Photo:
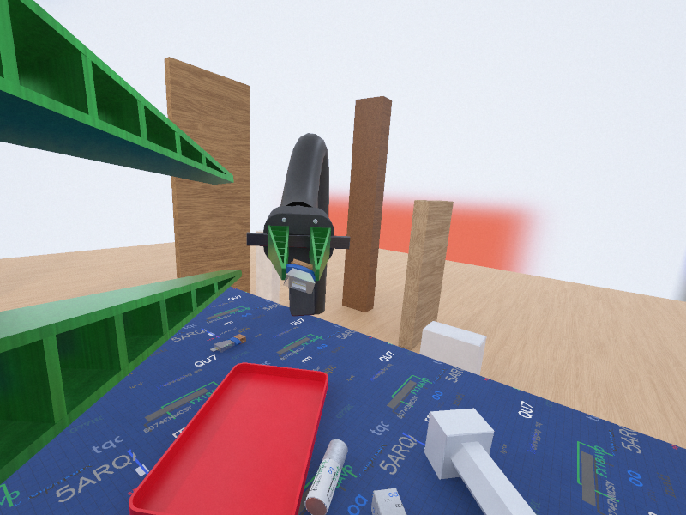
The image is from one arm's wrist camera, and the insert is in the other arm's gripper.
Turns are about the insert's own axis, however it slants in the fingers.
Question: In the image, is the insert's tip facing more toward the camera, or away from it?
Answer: Toward

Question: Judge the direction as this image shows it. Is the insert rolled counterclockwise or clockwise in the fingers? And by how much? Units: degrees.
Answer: Clockwise, 17°

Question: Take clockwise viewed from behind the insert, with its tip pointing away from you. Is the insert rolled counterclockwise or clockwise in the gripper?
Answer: Counterclockwise

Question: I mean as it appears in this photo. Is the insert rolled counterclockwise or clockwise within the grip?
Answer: Clockwise

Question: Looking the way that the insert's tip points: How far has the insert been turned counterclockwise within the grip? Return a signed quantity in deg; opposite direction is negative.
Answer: 17
